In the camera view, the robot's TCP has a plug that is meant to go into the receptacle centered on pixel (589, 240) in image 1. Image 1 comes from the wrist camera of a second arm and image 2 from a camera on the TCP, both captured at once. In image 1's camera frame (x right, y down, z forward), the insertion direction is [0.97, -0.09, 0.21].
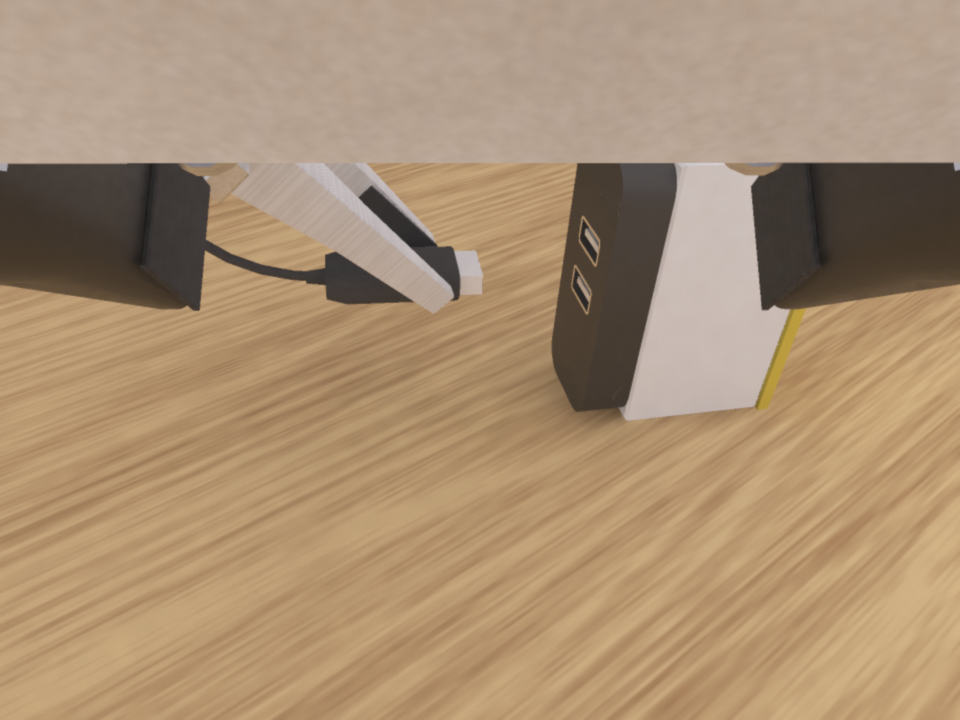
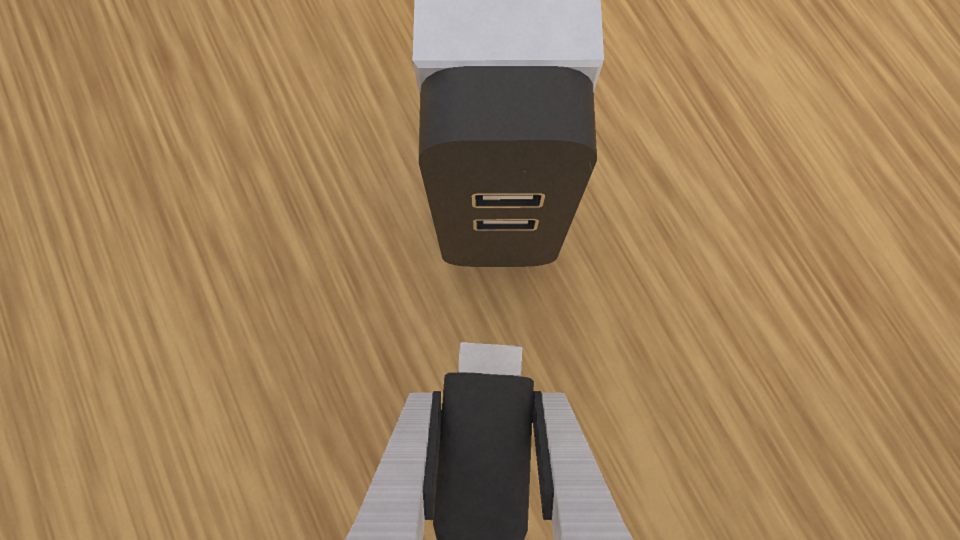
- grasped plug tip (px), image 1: [478, 272]
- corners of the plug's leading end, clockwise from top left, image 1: [475, 250], [483, 275], [481, 294], [474, 269]
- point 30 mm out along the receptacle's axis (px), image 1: [496, 246]
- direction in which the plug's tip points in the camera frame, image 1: [0.99, -0.05, 0.16]
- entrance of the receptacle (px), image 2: [507, 200]
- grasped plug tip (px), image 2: [491, 346]
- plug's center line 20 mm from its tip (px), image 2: [486, 429]
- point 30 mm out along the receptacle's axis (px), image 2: [509, 322]
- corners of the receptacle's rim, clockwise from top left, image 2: [475, 194], [542, 194], [539, 206], [475, 206]
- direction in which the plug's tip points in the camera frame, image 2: [0.06, -0.96, 0.26]
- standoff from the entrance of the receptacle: 33.8 mm
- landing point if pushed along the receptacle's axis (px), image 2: [490, 216]
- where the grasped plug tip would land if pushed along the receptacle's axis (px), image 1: [579, 265]
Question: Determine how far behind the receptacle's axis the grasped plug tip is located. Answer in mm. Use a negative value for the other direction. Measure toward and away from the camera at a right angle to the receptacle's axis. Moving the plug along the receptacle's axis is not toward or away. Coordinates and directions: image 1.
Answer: 9.5
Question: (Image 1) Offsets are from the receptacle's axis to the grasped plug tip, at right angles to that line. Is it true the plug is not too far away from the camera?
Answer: No
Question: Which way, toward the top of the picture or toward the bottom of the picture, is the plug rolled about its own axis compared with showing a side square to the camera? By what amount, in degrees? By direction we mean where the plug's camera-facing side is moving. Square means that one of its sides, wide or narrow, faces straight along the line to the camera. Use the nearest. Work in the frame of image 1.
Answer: 32° down
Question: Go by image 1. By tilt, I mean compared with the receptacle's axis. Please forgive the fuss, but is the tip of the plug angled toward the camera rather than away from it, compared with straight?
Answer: Yes
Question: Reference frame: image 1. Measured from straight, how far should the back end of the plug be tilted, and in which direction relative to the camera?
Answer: 3°, toward the camera
